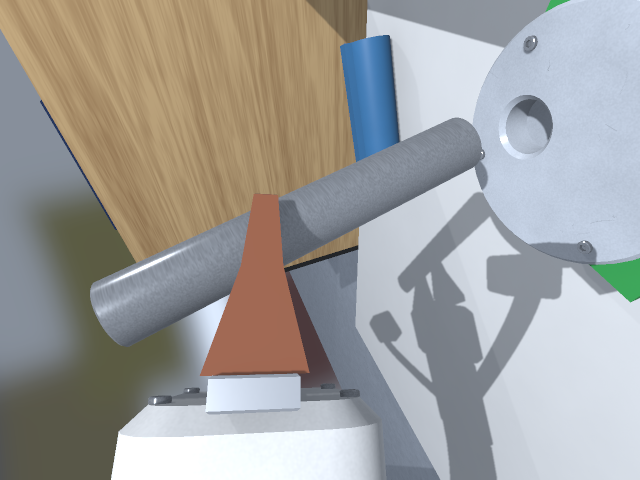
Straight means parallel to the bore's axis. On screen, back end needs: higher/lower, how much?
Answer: Higher, 10°
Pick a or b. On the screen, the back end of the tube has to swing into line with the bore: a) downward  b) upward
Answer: b
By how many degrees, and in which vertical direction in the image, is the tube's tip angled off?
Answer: 10° up
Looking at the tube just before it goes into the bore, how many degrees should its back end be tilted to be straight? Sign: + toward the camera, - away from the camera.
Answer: -3°
